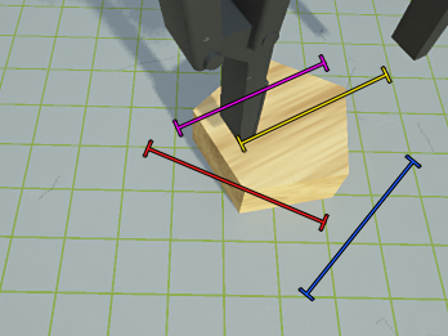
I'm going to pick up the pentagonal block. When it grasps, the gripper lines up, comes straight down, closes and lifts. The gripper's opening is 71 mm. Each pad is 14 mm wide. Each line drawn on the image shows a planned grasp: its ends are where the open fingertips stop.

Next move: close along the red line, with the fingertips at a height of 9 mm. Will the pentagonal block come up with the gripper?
No.
